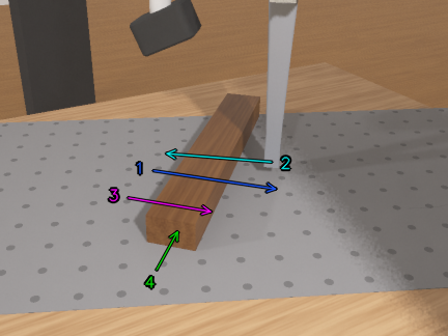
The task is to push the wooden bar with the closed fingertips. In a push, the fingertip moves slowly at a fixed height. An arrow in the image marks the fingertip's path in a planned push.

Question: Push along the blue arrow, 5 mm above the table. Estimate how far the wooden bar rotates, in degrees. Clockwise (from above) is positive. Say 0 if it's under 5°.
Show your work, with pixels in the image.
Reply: The push goes from (153, 170) to (275, 188).
In the image, it goes mostly right.
The center of mass is at (215, 154). Projected to the push's height, it's at (214, 159).
The push's line passes below the center of mass.
Pushing right, below the center of mass, turns it counterclockwise.
Answer: -37
